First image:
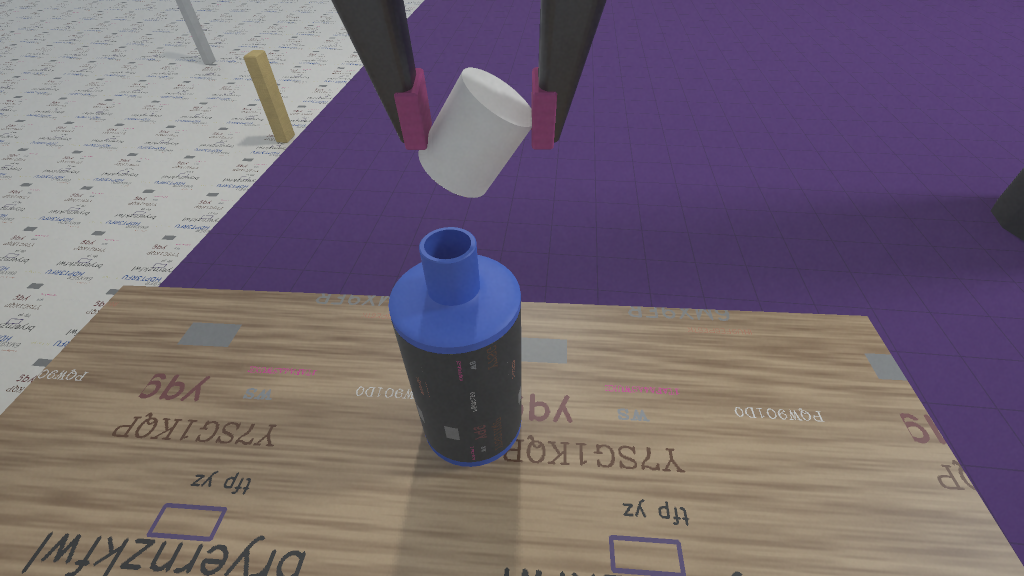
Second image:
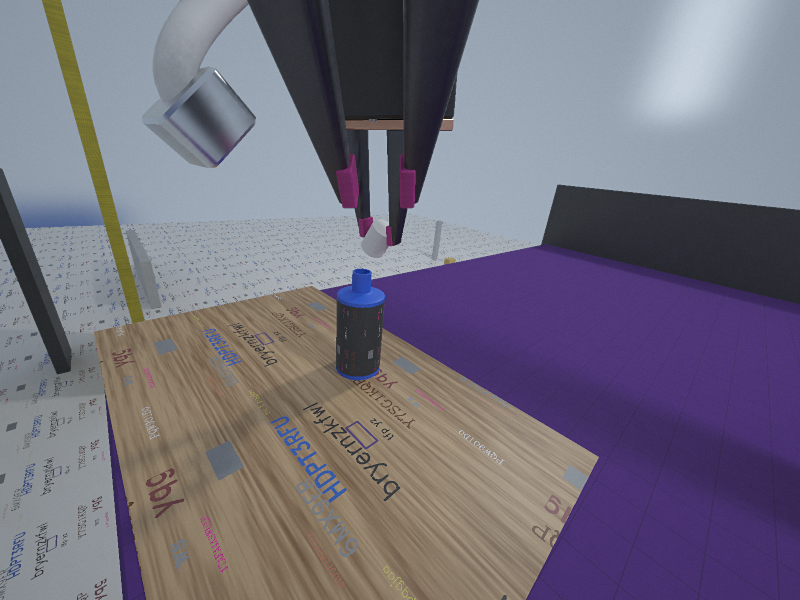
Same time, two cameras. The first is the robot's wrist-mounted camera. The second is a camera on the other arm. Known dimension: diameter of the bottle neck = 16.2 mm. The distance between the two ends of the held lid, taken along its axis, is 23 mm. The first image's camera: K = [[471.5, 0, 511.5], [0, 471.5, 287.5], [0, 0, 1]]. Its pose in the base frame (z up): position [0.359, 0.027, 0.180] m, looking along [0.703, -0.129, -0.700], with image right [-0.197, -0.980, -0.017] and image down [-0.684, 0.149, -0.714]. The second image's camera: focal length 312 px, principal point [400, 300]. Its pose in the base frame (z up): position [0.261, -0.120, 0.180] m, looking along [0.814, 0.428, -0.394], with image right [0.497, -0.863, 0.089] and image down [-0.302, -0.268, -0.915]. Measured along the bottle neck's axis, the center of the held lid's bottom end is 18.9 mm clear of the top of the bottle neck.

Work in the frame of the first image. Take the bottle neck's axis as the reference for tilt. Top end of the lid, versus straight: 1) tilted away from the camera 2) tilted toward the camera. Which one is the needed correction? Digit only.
1
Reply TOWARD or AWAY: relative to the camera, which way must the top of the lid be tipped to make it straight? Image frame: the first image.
AWAY
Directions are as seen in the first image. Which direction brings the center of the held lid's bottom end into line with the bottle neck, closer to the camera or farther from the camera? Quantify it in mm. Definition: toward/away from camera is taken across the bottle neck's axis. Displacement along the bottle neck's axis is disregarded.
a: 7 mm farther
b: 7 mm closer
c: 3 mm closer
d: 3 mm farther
b
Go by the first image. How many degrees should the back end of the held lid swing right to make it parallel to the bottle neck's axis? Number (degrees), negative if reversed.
-33
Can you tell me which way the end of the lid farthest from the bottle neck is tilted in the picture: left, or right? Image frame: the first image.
Right
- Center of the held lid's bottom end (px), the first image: [453, 170]
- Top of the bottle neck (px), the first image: [447, 243]
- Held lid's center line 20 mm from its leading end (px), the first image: [492, 108]
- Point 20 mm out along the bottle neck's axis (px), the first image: [438, 182]
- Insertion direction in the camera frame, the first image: [0.02, 0.71, 0.70]
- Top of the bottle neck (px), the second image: [362, 271]
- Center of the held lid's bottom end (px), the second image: [372, 249]
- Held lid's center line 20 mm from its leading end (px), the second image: [383, 231]
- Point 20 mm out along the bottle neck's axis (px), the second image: [363, 248]
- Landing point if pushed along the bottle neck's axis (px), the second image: [371, 270]
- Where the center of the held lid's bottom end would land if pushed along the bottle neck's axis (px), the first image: [460, 227]
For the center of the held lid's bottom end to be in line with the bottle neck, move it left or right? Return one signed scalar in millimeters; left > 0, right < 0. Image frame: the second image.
7
